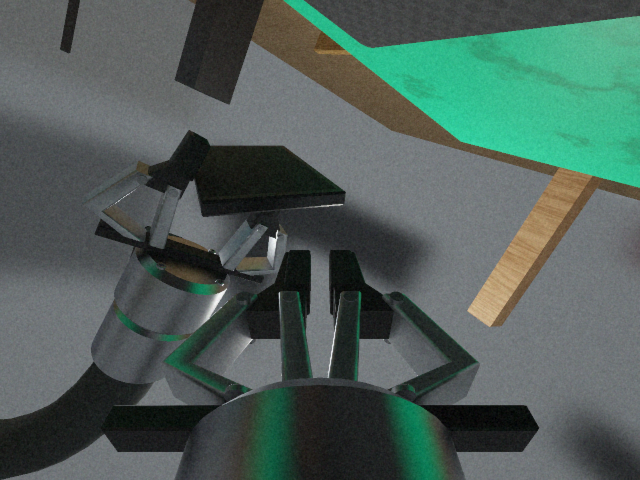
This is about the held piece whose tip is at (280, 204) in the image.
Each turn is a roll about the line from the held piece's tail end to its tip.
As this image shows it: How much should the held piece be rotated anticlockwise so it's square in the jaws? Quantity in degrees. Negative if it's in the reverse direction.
-31
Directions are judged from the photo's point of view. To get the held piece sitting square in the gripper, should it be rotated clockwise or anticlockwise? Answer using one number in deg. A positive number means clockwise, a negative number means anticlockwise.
31
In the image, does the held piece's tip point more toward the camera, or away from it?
toward
